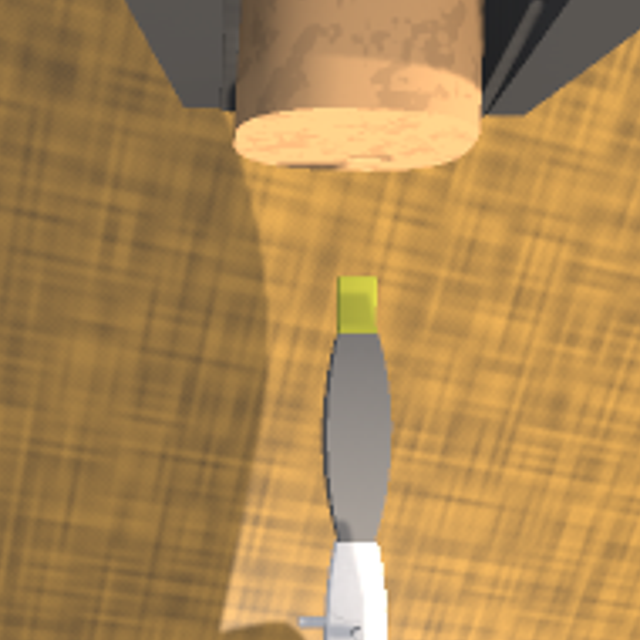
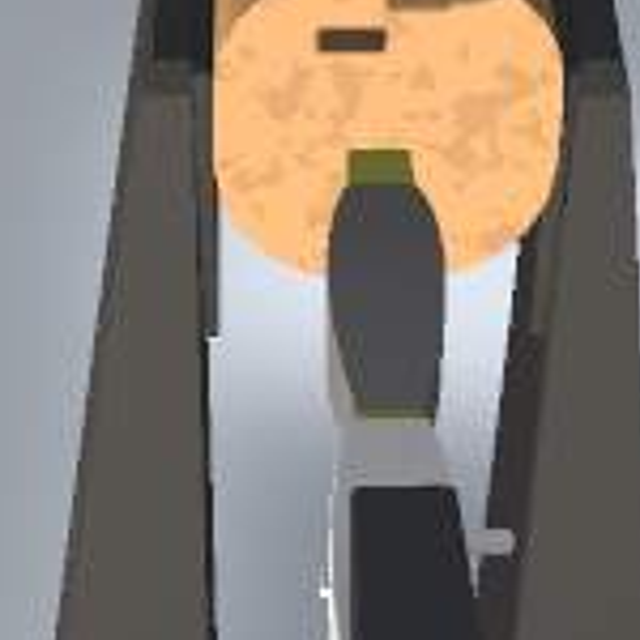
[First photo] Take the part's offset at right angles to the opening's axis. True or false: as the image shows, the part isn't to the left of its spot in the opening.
False
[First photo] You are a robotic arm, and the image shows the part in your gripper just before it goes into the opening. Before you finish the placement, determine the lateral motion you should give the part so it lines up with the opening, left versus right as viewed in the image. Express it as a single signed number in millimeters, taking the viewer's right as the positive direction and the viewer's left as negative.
+1.1 mm
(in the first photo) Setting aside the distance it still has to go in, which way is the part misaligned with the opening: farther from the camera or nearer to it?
Nearer
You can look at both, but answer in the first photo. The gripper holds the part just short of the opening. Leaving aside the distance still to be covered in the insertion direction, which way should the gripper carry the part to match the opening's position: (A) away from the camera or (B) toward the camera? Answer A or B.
A
